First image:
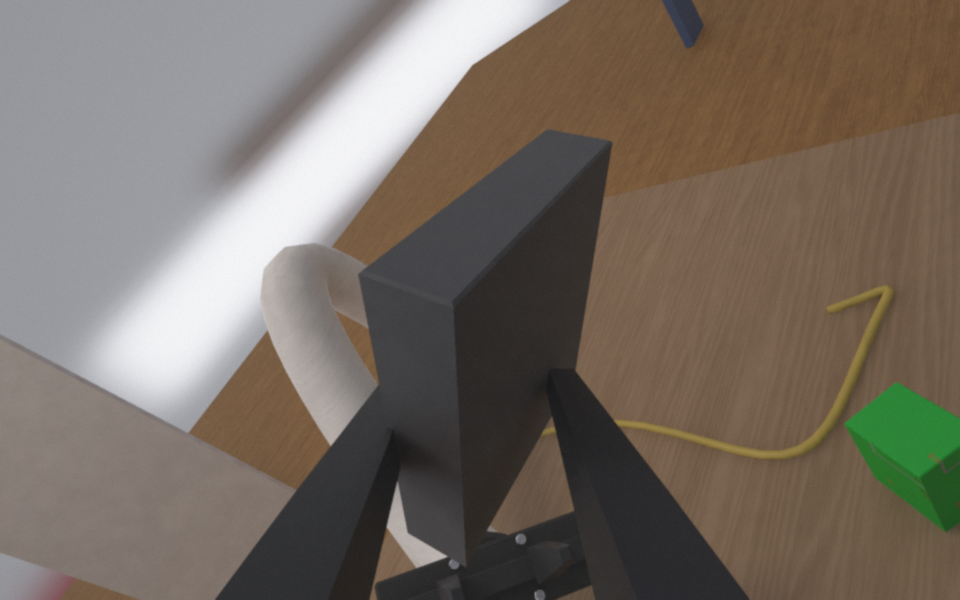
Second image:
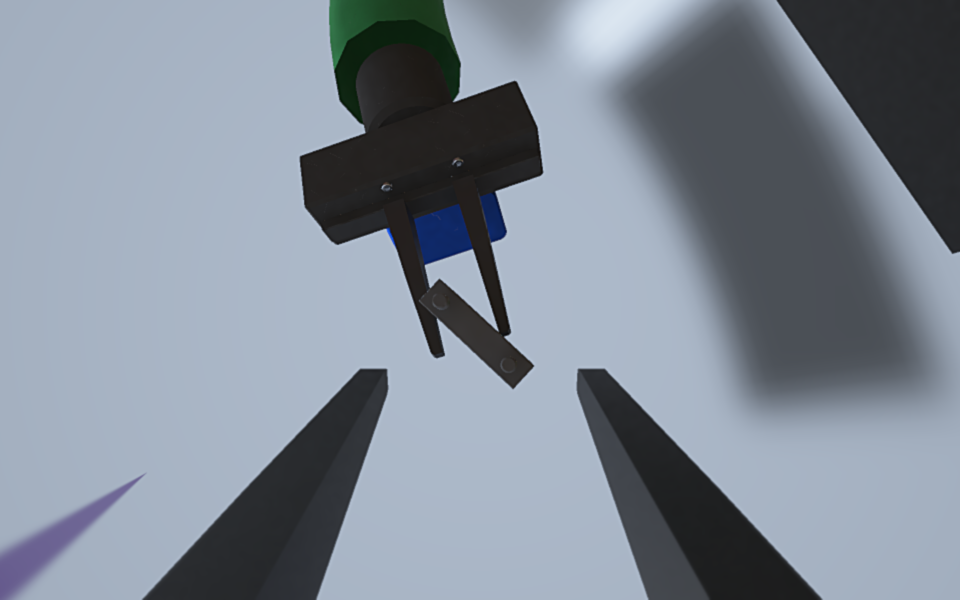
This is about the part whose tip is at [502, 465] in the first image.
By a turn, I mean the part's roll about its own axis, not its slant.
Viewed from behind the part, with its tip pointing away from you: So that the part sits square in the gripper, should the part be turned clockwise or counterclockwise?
counterclockwise
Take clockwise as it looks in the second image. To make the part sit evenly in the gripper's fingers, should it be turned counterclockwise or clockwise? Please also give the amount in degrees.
clockwise, 29 degrees
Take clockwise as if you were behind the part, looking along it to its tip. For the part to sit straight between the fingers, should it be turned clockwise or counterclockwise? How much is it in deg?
counterclockwise, 29 degrees
